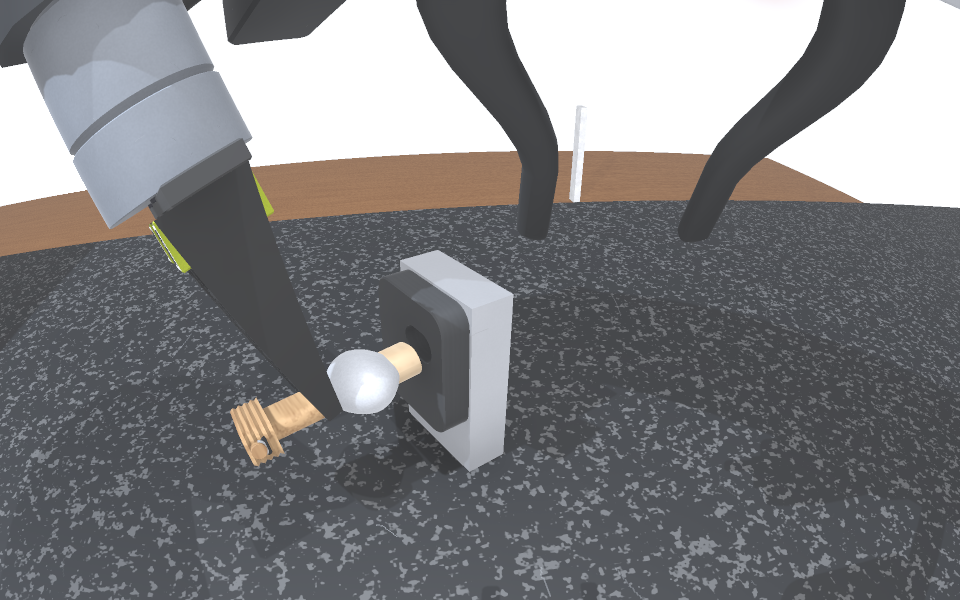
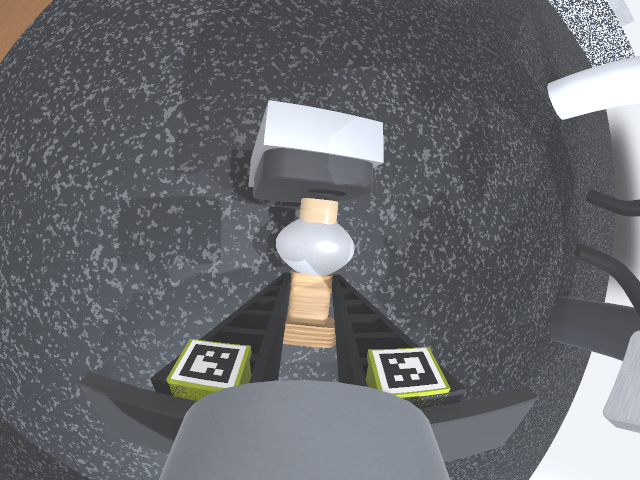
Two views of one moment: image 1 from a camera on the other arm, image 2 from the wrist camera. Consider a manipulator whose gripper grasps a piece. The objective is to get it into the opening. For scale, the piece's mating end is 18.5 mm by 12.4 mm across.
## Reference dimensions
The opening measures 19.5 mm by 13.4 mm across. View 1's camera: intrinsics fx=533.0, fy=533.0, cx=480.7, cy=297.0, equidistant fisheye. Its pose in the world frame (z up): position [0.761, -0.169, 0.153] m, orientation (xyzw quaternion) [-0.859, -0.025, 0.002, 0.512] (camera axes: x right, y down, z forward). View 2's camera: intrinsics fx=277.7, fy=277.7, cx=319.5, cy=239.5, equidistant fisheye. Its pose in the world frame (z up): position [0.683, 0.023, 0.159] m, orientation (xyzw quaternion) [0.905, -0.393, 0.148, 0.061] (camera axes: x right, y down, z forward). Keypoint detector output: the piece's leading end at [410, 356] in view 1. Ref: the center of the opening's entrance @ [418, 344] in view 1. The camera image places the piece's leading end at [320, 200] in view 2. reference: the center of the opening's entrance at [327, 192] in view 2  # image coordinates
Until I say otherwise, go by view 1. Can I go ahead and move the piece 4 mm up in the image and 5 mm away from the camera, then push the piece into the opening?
Not yet. That move goes the wrong way. Tilt the piece's tail end 5° up in the image and 5° toward the camera, pivoting on its tip. Turn it 17° clockwise, as seen from its tail end. Shift the piece 4 mm up in the image and 5 mm toward the camera. Then guide it straight in.
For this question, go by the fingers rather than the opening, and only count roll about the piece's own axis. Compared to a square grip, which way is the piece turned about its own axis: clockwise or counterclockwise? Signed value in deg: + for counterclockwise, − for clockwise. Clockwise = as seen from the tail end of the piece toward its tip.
0
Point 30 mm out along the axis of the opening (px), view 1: [350, 369]
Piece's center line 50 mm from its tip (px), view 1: [299, 410]
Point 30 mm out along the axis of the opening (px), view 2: [324, 255]
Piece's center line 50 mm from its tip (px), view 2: [309, 297]
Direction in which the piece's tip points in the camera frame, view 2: [0.10, -0.99, -0.09]
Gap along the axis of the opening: 3 mm
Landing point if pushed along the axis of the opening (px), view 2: [320, 194]
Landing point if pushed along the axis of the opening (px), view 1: [416, 354]
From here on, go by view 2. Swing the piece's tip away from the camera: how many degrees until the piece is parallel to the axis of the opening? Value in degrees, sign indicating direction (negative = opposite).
6
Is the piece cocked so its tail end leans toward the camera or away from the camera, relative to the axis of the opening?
Away
